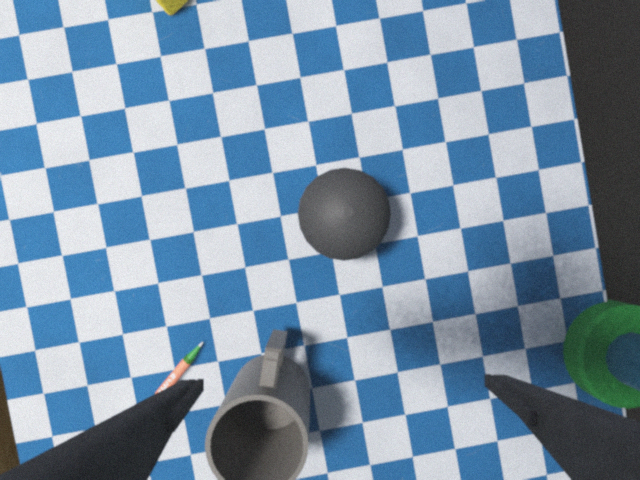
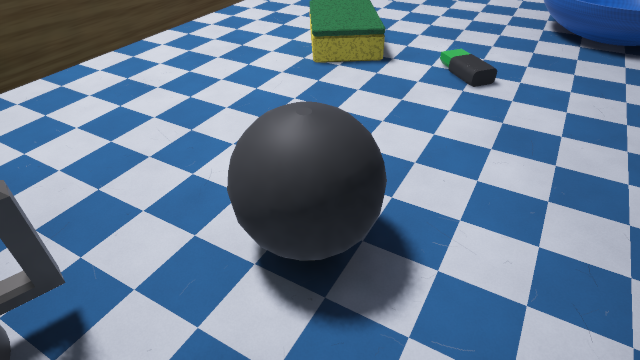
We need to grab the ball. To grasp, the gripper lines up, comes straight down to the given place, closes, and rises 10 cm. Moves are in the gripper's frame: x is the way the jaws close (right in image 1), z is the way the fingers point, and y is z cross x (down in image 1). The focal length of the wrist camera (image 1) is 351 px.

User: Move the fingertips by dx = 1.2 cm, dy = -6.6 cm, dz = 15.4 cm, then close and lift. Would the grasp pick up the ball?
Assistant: Yes

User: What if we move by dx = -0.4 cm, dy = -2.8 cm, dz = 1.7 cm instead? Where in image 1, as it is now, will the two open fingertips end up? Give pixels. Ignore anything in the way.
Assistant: (205, 296) and (453, 293)

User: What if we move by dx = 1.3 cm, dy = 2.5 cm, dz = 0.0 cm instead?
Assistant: (242, 456) and (520, 451)

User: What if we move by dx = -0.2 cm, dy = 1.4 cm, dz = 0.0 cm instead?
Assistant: (199, 423) and (478, 419)

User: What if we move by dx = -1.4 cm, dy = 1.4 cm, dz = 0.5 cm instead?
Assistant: (171, 418) and (439, 413)

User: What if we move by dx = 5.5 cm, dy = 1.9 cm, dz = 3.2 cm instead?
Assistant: (354, 395) and (573, 391)

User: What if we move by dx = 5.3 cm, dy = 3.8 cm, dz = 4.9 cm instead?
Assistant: (345, 416) and (542, 413)

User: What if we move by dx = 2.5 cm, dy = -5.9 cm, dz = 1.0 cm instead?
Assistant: (279, 214) and (538, 212)
